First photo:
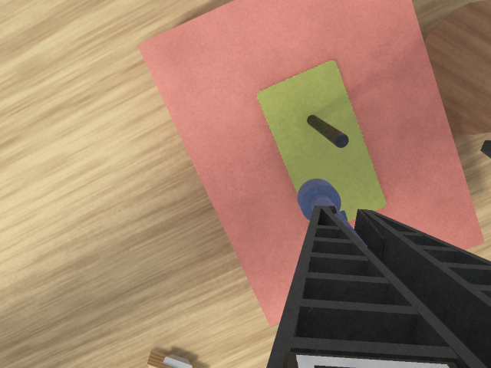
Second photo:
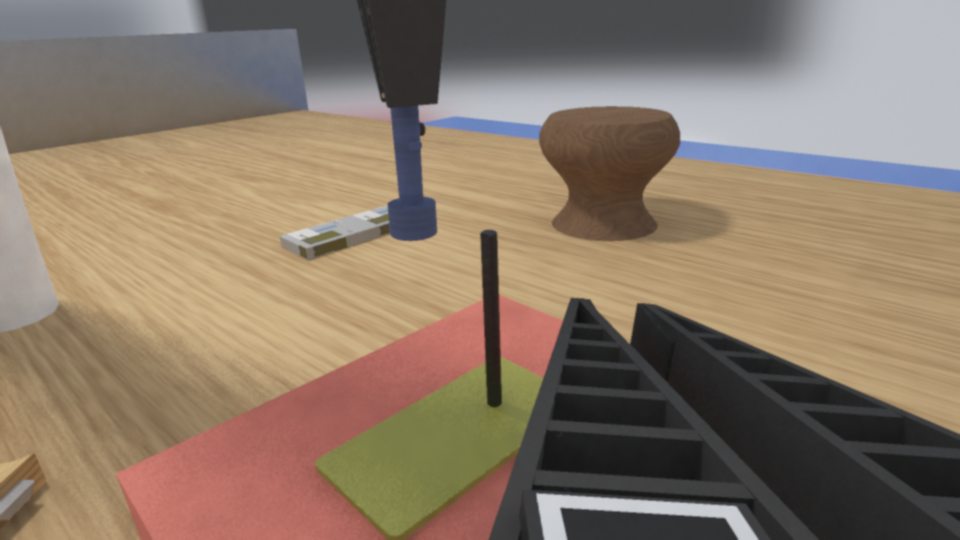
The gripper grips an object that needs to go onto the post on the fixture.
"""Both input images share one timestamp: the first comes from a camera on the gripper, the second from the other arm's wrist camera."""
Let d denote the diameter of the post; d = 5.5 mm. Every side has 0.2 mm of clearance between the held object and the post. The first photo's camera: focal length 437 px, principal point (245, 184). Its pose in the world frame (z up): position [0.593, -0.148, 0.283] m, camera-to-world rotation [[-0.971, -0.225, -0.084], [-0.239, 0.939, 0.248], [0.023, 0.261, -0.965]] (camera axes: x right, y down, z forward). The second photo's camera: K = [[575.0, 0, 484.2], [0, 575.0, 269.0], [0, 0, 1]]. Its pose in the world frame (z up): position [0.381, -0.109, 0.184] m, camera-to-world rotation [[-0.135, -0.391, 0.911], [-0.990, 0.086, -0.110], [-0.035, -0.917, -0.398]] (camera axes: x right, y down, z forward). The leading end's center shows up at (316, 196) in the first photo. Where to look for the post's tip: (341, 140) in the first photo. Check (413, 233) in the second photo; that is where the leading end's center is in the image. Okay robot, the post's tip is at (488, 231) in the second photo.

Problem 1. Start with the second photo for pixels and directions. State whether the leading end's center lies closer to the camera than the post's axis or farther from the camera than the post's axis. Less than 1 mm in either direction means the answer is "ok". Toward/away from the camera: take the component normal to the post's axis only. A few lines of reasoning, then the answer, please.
The second photo: leading end at (413, 233), post at (488, 231)
The first photo: leading end at (316, 196), post at (341, 140)
Let g be the gap along the axis, d the offset away from the second photo's camera, and s the offset to the right in the second photo
s ≈ -23.2 mm
In the second photo it looks 0.3 mm out along the axis: 0.94 g + 0.34 d + 0.02 s = 0.3
In the first photo it looks 4.8 mm out along the axis: 0.29 g - 0.92 d - 0.28 s = 4.8
Solving: g = 0.1 mm, d = 1.9 mm
So: Farther

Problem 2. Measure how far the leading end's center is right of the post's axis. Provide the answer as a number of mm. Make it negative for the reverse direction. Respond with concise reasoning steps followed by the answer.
Leading end at (413, 233), post at (488, 231)
Gap along the axis ≈ 0.2 mm
Pushed straight on, it lands at (414, 234)
Its miss has a component of 74.7 px left
Scale that way ≈ 3.22 px/mm
Offset = 74.7 / 3.22 = 23.2 mm
So: -23.2

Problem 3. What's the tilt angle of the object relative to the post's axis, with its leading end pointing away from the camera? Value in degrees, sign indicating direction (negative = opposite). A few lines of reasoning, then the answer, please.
Leading end at (413, 233)
30 mm back along its center line: (406, 136)
If it were straight, that would be at (405, 136)
The difference has a component of 0.1 px farther from the camera
At about 0.65 px/mm, that's 0.1 / 0.65 = 0.2 mm
Its back end leans asin(0.2 / 30) = 0° that way
So: 0
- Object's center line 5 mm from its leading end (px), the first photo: (318, 200)
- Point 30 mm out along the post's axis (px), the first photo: (364, 157)
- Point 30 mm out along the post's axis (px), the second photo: (485, 134)
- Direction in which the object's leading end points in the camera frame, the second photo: [0.02, 0.92, 0.39]
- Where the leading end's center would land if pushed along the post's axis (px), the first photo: (316, 196)

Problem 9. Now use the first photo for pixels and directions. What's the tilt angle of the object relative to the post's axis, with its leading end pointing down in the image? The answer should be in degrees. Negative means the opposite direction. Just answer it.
+1
